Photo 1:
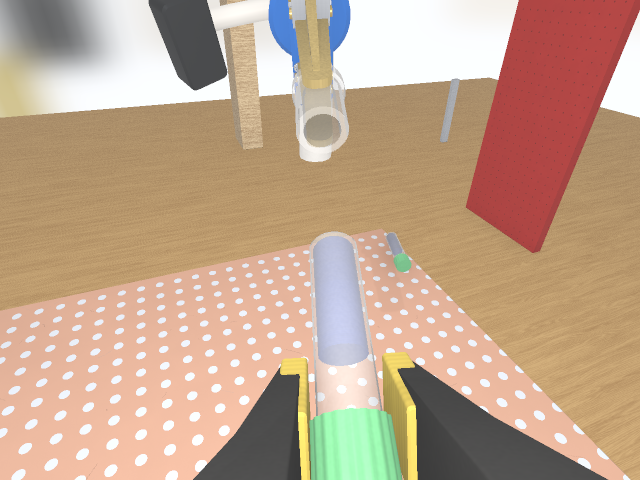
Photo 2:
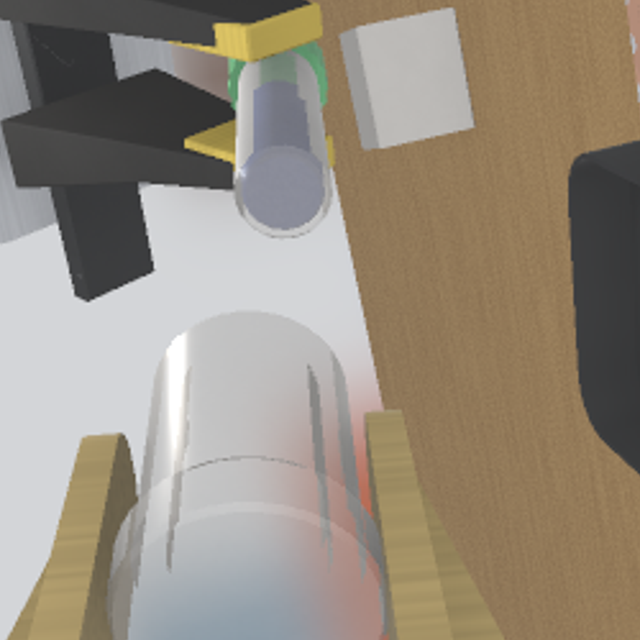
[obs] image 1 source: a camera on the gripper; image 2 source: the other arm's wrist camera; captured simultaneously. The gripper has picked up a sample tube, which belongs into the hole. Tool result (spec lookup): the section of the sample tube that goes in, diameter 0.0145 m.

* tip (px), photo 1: [332, 246]
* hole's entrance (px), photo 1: [322, 131]
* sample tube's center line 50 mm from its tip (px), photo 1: [349, 418]
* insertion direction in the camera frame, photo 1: [-0.05, -0.74, 0.67]
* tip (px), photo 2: [283, 195]
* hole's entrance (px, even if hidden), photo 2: [250, 398]
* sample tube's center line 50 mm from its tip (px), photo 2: [278, 90]
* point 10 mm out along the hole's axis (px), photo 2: [250, 353]
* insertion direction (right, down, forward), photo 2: [0.08, 0.58, -0.81]
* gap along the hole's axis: 57.0 mm
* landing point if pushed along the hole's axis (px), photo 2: [293, 393]
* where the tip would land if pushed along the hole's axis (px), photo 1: [322, 141]
